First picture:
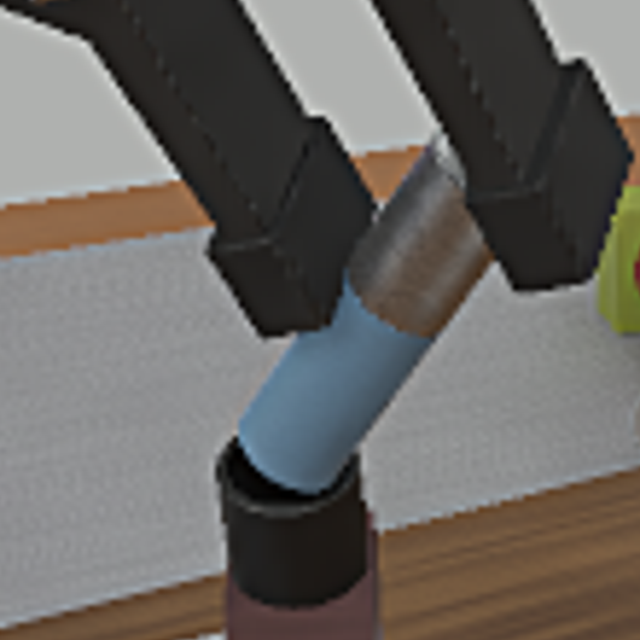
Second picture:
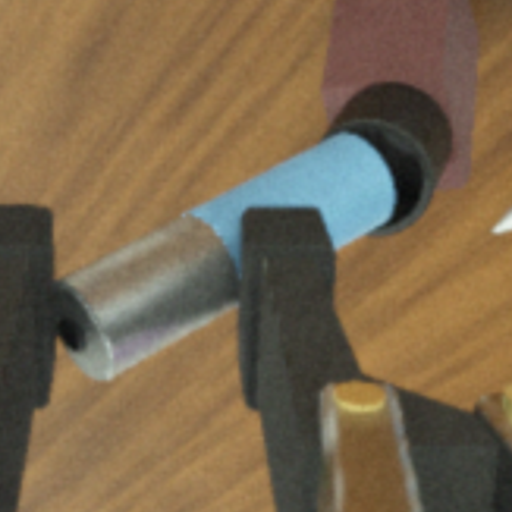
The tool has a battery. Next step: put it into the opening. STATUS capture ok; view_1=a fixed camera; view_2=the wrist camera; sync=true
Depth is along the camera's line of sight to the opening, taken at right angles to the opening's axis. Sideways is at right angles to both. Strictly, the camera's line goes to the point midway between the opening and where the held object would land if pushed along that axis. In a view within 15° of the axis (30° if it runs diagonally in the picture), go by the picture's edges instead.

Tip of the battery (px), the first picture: [286, 449]
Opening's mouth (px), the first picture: [287, 463]
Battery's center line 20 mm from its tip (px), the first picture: [362, 342]
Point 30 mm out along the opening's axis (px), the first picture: [263, 274]
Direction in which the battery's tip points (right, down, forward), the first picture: [-0.46, 0.57, 0.67]
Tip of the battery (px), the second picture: [359, 179]
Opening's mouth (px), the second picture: [369, 180]
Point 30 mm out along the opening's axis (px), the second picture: [318, 271]
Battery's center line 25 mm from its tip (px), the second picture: [227, 250]
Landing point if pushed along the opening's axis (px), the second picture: [365, 169]
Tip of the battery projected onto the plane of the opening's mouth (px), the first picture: [289, 472]

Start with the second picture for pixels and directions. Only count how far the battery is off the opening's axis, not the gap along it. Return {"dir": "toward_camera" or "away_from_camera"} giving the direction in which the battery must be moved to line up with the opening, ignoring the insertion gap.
{"dir": "away_from_camera"}

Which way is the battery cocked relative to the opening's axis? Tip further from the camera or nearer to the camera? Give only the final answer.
Nearer

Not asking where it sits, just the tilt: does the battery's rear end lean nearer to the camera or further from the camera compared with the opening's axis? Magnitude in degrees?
22 degrees further

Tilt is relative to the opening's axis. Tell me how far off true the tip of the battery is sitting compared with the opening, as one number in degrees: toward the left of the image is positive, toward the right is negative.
-25°

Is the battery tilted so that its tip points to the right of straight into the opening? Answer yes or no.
yes

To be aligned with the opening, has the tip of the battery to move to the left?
No

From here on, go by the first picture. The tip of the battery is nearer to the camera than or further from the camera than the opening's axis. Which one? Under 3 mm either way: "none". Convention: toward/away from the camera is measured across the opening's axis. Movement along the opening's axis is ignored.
none

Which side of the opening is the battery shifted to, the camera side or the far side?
The camera side, 1.8 mm.
